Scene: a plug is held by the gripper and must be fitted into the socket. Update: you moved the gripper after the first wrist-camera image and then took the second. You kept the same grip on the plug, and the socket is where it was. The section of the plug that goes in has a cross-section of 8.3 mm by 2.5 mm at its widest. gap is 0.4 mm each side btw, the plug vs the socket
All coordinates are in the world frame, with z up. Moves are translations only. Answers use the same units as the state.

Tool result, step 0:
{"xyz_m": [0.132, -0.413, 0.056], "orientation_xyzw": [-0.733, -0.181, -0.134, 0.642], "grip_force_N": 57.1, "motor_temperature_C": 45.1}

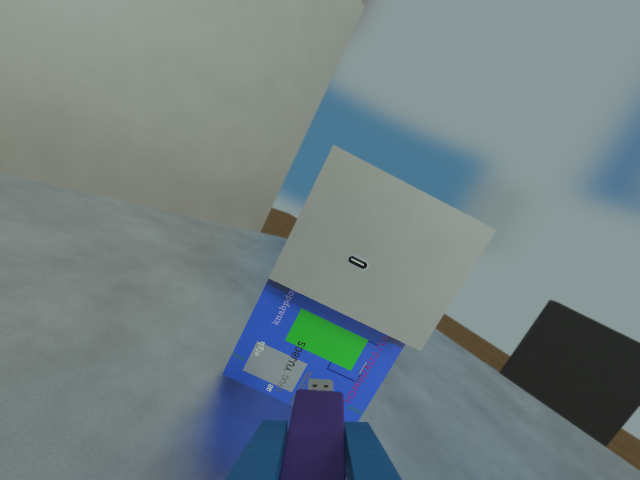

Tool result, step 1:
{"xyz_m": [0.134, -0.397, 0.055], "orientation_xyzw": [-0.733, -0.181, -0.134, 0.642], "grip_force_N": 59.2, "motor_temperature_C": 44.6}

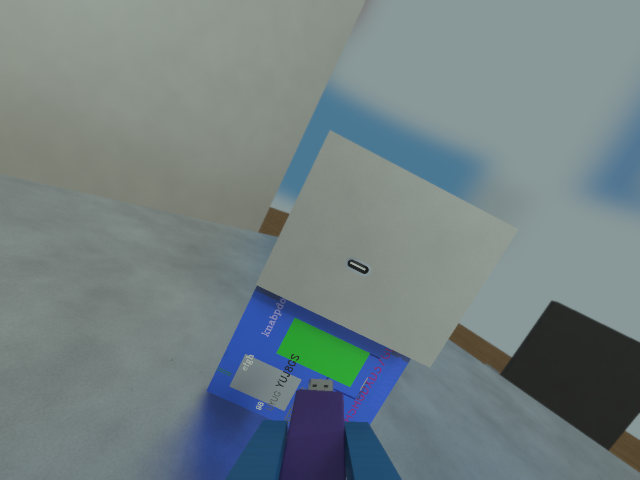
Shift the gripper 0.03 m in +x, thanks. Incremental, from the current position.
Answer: [0.030, 0.000, 0.000]
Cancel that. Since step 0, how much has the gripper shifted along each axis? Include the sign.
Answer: [0.002, 0.016, -0.001]
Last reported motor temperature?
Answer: 44.6 C
